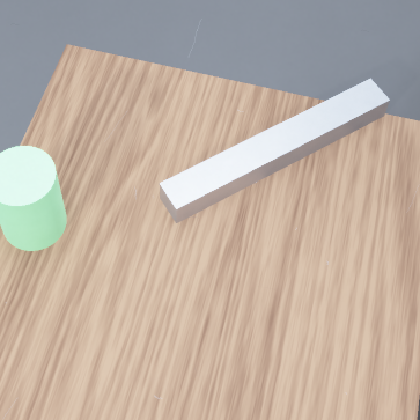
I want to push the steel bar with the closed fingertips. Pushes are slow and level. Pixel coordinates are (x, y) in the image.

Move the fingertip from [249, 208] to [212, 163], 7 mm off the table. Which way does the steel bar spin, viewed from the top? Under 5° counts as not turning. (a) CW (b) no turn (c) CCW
a
